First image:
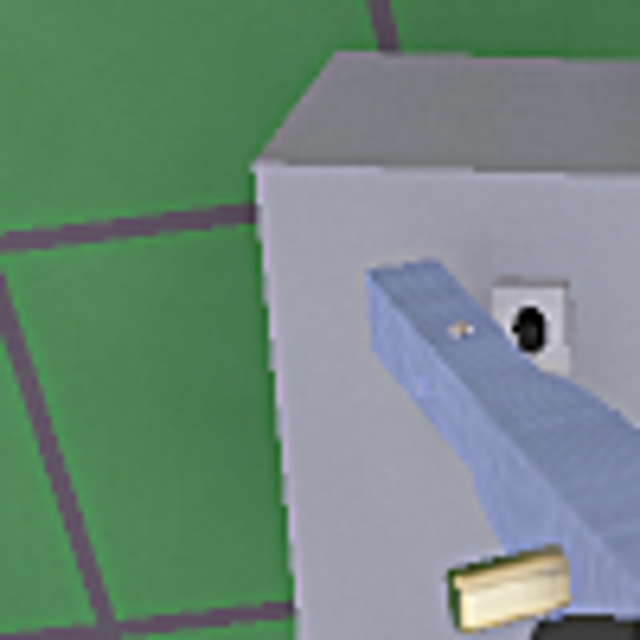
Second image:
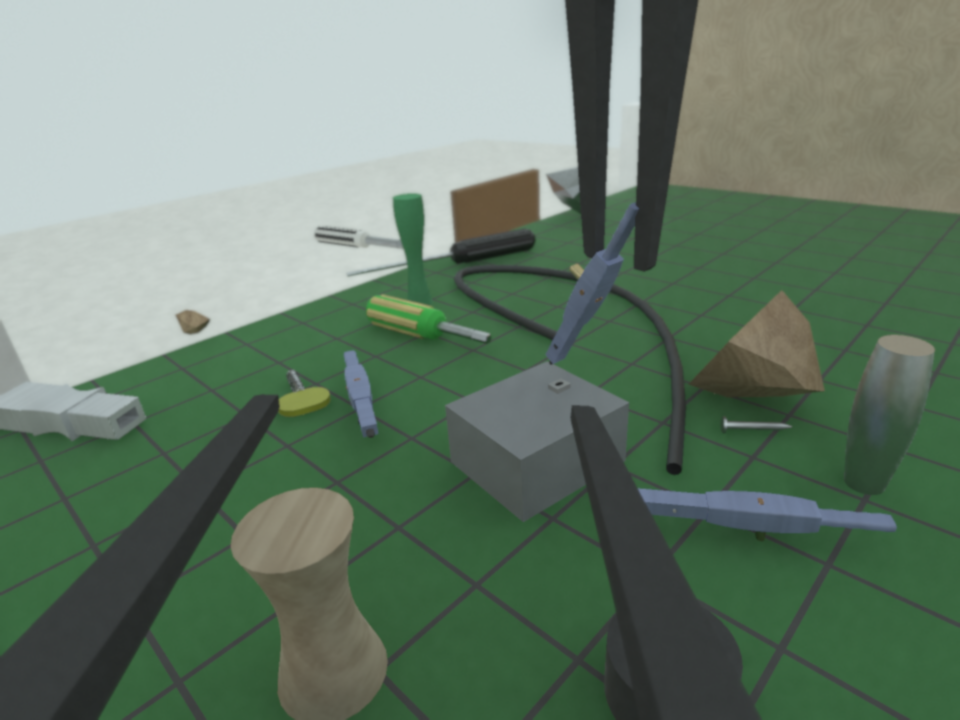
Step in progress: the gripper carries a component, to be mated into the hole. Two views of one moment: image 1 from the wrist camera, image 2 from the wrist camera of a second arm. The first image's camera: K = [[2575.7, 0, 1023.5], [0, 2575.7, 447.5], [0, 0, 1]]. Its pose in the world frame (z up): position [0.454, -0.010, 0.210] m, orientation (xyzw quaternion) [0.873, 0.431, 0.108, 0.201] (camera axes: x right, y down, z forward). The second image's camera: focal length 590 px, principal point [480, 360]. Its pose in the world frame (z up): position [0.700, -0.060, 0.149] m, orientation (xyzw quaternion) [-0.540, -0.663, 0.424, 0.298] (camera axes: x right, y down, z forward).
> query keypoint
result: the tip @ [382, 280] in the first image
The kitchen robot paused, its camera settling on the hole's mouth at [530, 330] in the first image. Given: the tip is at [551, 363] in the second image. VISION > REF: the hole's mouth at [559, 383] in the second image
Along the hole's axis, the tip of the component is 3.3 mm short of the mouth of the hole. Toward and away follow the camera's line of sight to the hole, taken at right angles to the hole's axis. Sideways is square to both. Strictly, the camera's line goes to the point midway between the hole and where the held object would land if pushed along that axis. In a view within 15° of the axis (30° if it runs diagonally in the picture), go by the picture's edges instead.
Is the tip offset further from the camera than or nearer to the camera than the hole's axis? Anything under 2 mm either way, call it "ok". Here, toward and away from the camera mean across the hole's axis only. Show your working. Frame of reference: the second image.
The second image: tip at [551, 363], hole at [559, 383]
The first image: tip at [382, 280], hole at [530, 330]
Let g be the gap along the axis, d the offset away from the second image's camera, and s the offset to the right in the second image
s ≈ -3.1 mm
In the second image it looks 8.4 mm out along the axis: 0.87 g + 0.5 d = 8.4
In the first image it looks -11.3 mm across the axis (right is positive): -0.93 d + 0.36 s = -11.3
Solving: g = 3.4 mm, d = 11.0 mm
Answer: further
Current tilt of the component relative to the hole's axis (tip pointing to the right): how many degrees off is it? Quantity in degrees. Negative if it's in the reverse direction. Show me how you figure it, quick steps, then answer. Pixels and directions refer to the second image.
Tip at [551, 363]
50 mm back along its center line: [597, 279]
If it were straight, that would be at [550, 245]
The difference has a component of 45.6 px to the right
At about 2.8 px/mm, that's 45.6 / 2.8 = 16.3 mm
Its tail end leans asin(16.3 / 50) = 19° that way, so its tip points to the left
Answer: -19
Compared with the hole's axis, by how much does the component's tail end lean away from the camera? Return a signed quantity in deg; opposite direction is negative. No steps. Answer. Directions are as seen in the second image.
-24
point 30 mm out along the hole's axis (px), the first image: [459, 514]
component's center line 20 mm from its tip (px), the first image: [477, 388]
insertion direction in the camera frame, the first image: [-0.01, -0.44, 0.90]
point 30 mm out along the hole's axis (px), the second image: [559, 314]
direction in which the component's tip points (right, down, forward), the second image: [-0.23, 0.59, 0.78]
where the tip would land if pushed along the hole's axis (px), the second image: [551, 370]
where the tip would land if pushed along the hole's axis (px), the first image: [391, 263]
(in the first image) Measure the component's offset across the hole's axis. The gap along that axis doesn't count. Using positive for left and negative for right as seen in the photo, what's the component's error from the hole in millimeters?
+11.4 mm
